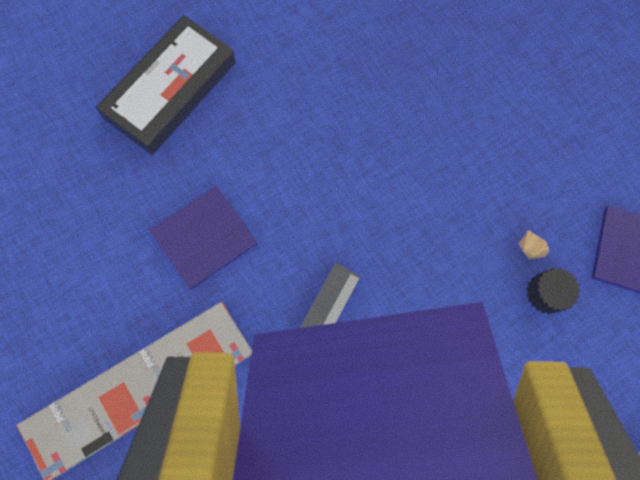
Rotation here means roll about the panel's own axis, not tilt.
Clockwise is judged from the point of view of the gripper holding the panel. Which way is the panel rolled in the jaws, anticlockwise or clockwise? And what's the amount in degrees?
Anticlockwise, 13.1°
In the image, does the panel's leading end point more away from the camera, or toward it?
Away
